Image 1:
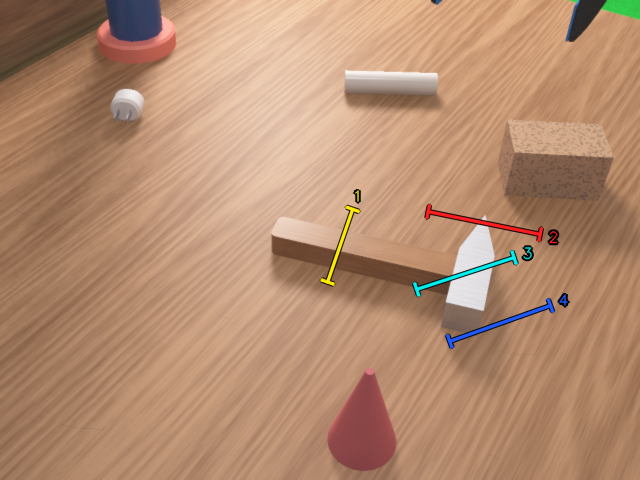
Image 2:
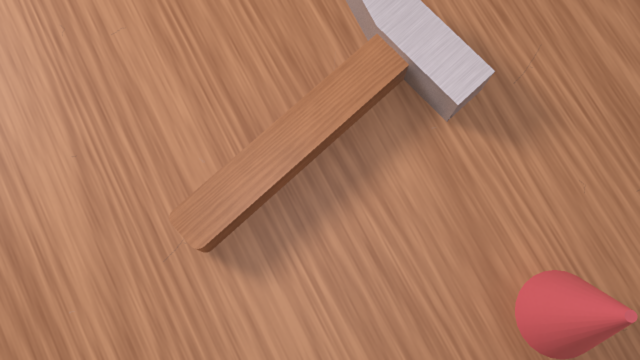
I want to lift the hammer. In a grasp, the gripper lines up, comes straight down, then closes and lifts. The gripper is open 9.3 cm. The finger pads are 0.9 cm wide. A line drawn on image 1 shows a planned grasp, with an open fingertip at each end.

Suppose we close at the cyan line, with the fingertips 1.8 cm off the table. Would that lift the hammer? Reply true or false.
true
